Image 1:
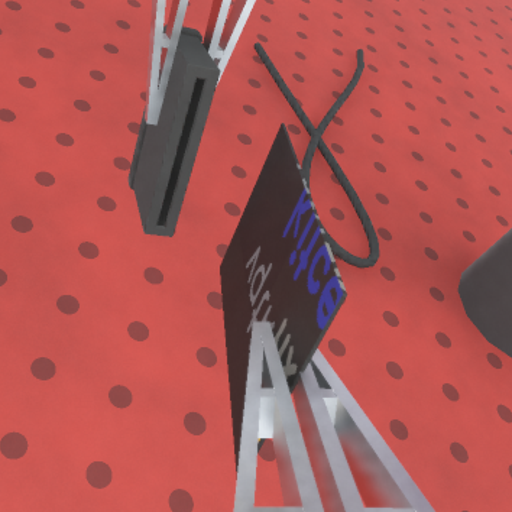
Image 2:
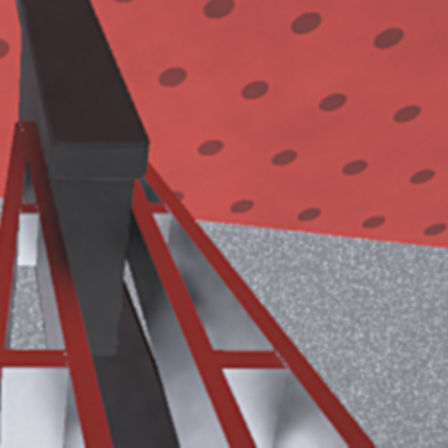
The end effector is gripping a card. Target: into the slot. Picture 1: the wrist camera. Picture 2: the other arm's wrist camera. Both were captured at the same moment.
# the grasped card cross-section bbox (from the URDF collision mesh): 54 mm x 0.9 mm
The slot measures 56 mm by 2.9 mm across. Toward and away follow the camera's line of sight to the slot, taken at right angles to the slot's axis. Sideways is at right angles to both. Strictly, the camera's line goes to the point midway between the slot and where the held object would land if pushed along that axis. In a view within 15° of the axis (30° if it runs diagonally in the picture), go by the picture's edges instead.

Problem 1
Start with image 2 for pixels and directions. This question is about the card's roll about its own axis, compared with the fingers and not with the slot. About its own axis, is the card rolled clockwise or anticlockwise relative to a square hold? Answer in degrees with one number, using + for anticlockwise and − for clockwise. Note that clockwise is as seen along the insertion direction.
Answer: -18

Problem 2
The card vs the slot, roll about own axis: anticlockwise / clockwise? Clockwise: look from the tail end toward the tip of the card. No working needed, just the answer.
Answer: clockwise

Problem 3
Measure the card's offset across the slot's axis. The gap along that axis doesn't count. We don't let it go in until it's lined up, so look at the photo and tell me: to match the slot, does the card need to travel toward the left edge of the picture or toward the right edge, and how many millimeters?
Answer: Toward the left edge, 18.3 mm

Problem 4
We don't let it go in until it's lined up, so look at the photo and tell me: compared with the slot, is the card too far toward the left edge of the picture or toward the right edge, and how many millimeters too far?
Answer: Toward the right edge, 18.3 mm

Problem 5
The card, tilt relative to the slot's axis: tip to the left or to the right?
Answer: right

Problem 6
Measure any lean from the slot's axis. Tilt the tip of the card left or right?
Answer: Left
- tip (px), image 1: [249, 199]
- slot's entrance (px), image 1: [179, 157]
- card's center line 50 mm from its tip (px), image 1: [267, 292]
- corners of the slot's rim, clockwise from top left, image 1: [197, 78], [205, 80], [164, 227], [157, 226]
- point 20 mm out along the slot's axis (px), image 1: [190, 186]
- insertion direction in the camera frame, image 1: [-0.17, -0.54, 0.83]
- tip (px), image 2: [140, 324]
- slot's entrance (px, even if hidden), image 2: [57, 229]
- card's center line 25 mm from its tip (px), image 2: [109, 407]
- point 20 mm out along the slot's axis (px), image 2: [52, 305]
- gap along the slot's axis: 24.5 mm
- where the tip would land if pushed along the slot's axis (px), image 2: [151, 230]
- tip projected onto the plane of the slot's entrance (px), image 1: [231, 164]
